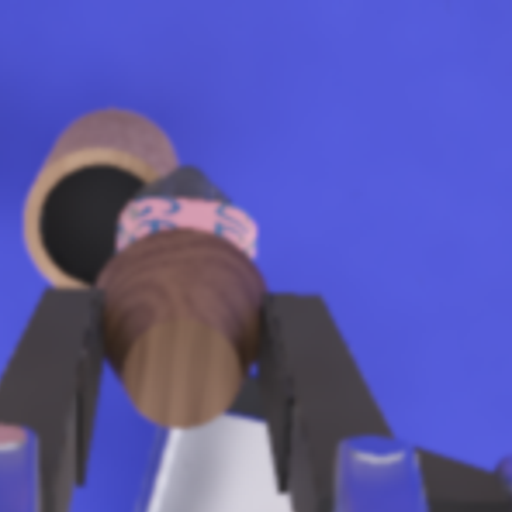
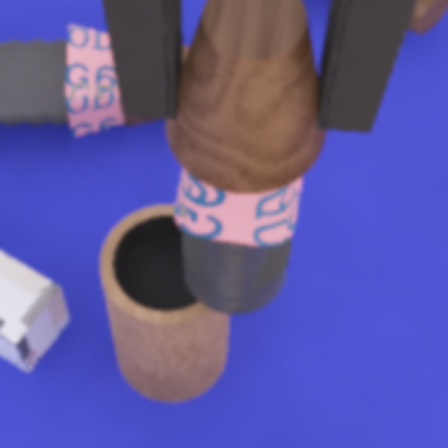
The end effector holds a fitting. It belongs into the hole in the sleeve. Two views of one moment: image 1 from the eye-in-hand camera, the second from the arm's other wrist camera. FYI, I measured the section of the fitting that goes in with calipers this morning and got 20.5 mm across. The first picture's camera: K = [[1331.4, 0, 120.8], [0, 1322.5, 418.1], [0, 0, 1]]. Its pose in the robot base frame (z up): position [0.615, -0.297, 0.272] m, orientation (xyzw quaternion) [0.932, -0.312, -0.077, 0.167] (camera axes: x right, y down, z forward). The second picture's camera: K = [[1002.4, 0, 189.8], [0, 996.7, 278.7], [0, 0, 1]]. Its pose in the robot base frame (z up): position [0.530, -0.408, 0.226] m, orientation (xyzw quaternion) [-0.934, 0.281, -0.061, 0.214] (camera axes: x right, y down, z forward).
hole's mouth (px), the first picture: [101, 226]
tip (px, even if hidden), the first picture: [180, 232]
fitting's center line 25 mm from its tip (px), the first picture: [180, 269]
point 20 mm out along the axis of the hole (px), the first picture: [94, 254]
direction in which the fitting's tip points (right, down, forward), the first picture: [0.04, -0.36, 0.93]
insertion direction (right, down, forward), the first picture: [0.04, -0.36, 0.93]
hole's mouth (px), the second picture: [166, 262]
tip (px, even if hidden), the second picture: [234, 269]
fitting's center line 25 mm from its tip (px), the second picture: [239, 207]
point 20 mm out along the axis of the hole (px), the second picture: [163, 212]
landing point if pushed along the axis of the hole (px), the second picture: [234, 270]
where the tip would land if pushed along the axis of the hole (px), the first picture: [180, 231]

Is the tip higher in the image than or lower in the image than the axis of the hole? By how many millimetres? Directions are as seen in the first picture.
1 mm lower

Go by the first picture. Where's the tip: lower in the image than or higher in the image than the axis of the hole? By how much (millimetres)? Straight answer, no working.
1 mm lower

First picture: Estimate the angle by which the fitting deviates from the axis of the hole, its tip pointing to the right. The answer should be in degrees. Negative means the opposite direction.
0

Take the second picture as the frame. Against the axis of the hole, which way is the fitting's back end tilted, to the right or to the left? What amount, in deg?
0 degrees

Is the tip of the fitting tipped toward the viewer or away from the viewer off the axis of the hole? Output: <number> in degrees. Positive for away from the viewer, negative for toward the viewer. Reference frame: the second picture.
0
